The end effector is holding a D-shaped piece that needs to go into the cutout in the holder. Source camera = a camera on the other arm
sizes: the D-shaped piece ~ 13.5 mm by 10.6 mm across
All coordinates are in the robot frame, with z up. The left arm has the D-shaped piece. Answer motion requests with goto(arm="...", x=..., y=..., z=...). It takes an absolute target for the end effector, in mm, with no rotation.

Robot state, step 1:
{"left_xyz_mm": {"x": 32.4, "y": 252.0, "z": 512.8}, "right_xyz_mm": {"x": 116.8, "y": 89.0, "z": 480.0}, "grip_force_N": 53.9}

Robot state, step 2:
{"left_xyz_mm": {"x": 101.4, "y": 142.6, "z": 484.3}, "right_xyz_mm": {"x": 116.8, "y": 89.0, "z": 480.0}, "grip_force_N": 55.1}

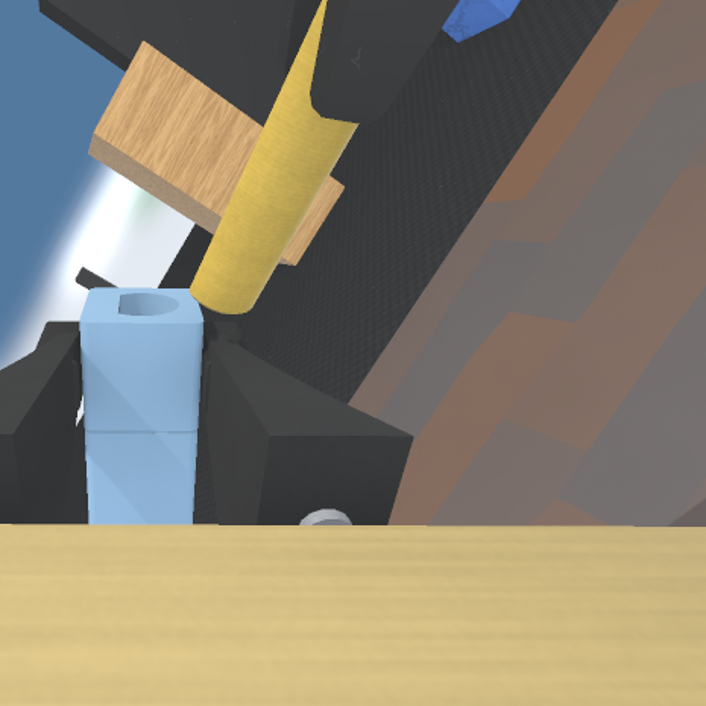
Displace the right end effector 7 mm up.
goto(arm="right", x=116.8, y=89.0, z=487.0)
